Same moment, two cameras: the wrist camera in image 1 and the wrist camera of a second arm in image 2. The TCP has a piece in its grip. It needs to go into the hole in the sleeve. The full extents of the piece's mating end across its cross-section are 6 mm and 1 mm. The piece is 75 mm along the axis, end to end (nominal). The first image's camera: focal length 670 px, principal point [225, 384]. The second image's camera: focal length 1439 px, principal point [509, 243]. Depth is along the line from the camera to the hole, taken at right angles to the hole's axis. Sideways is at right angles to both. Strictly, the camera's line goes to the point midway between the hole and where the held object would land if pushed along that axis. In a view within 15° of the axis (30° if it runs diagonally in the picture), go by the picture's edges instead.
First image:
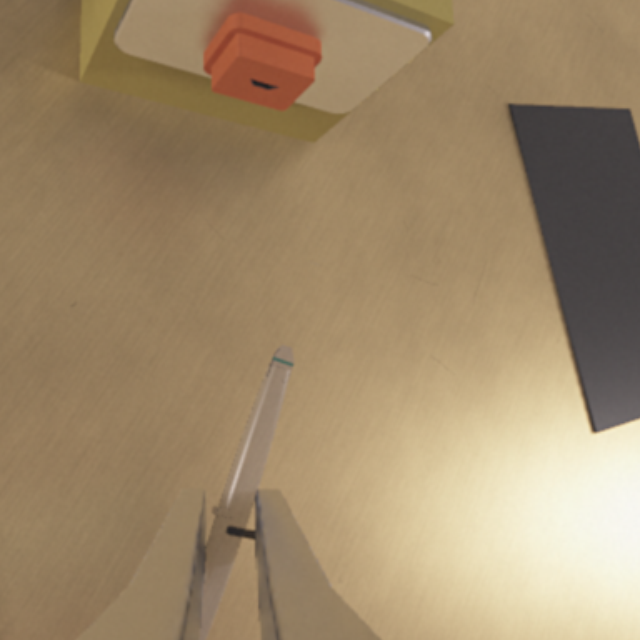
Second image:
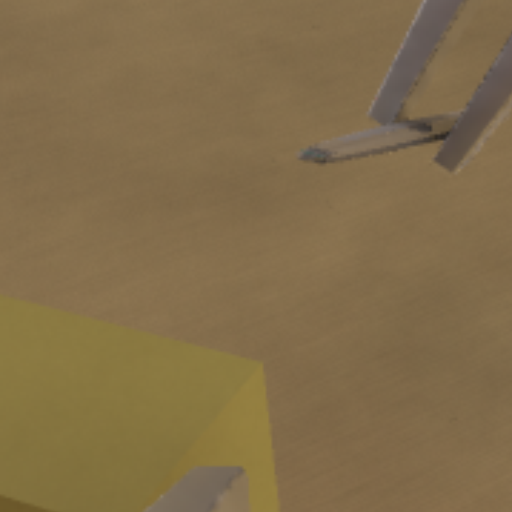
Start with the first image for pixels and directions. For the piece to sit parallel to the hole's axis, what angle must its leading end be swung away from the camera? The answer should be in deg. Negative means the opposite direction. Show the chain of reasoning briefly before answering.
If it were straight, the piece would be seen about 77° from end-on
It's seen about 86° from end-on
Its rear end leans 86 - 77 = 9° farther from the camera, so its leading end points closer to the camera
Answer: 9
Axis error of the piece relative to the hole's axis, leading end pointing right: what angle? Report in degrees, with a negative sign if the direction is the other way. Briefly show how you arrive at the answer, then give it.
Leading end at [286, 346]
50 mm back along its center line: [221, 550]
If it were straight, that would be at [293, 568]
The difference has a component of 73.4 px left
At about 4.42 px/mm, that's 73.4 / 4.42 = 16.6 mm
Its rear end leans asin(16.6 / 50) = 19° that way, so its leading end points right
Answer: 19
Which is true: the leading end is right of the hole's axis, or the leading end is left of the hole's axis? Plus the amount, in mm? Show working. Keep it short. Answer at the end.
Leading end at [286, 346], hole at [262, 85]
Gap along the axis ≈ 69.4 mm
Pushed straight in, it lands at [277, 75]
Its miss has a component of 15.1 px right
Scale that way ≈ 3.97 px/mm
Offset = 15.1 / 3.97 = 3.8 mm
Answer: right, 3.8 mm
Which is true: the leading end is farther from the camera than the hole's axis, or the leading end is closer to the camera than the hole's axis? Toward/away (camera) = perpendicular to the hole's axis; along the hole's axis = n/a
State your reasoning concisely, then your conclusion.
The first image: leading end at [286, 346], hole at [262, 85]
The second image: leading end at [300, 158], hole at [110, 387]
Let g be the gap along the axis, d the offset away from the first image's camera, and s the offset to the right in the first image
s ≈ 3.8 mm
In the first image it looks 55.6 mm out along the axis: 0.83 g + 0.55 d - 0.01 s = 55.6
In the second image it looks 57.5 mm out along the axis: 0.8 g - 0.59 d - 0.09 s = 57.5
Solving: g = 69.5 mm, d = -3.8 mm
Answer: closer
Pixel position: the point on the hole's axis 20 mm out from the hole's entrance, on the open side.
[264, 158]
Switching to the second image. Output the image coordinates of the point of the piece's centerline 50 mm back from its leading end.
[442, 126]
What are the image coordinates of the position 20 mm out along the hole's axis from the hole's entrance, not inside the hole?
[176, 319]
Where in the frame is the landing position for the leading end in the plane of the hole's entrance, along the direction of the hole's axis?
[99, 360]
